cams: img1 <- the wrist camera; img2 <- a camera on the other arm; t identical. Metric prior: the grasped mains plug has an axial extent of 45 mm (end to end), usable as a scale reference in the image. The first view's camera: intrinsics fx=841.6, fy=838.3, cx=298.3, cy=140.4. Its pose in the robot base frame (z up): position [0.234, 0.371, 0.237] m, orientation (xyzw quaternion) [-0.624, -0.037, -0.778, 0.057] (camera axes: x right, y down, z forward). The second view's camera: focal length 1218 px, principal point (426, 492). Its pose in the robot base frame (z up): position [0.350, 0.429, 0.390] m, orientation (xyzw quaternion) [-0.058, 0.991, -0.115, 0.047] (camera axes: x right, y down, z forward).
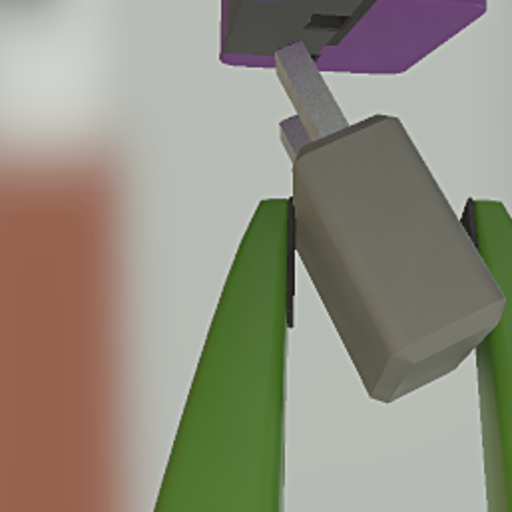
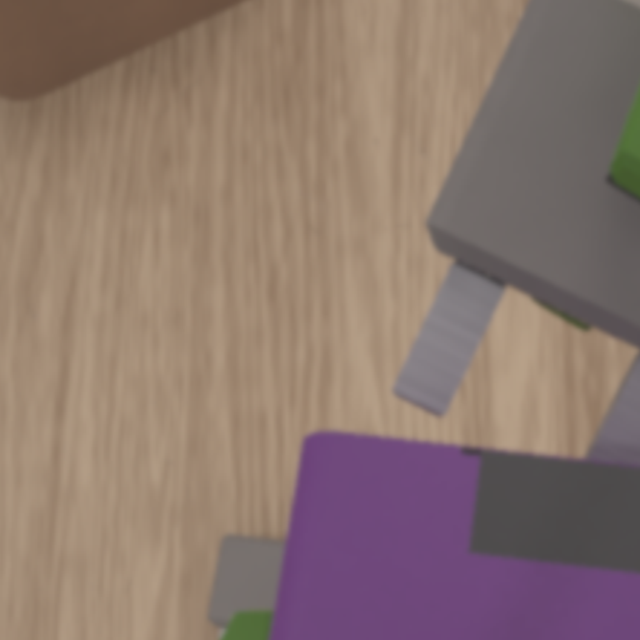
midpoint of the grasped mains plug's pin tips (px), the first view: (288, 92)
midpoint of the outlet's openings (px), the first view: (312, 43)
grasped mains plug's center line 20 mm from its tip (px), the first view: (348, 204)
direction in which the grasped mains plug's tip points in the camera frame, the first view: [-0.43, -0.82, 0.38]
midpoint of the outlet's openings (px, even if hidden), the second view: (501, 510)
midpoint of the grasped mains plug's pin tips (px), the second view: (508, 449)
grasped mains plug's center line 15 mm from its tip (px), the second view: (571, 323)
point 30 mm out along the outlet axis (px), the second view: (531, 251)
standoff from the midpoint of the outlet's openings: 8 mm
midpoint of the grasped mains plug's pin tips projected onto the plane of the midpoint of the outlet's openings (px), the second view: (500, 519)
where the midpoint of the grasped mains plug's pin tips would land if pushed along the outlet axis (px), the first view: (289, 41)
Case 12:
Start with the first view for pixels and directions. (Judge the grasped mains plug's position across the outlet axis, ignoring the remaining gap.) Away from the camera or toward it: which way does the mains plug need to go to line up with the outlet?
away
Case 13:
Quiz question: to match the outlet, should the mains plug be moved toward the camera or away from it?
Away from it
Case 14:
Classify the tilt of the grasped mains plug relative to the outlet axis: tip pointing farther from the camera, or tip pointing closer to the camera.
farther
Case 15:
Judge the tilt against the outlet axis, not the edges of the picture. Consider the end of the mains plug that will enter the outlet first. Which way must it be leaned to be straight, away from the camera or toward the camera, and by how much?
Toward the camera, 17°
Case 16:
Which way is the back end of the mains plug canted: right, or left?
It's canted right.
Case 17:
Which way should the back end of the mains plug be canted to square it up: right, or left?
It should be canted left.
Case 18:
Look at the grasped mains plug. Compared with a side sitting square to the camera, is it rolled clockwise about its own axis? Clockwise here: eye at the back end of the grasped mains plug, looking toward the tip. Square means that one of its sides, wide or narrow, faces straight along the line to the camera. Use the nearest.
yes
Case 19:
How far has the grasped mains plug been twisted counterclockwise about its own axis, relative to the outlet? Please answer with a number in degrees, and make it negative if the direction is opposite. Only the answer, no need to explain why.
7
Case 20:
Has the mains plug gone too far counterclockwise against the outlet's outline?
Yes
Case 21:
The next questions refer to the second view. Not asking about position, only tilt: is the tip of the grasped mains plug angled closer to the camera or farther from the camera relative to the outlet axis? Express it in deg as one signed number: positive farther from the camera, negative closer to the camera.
25
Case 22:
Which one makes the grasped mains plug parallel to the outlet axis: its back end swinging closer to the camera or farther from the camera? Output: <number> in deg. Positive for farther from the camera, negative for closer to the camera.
25
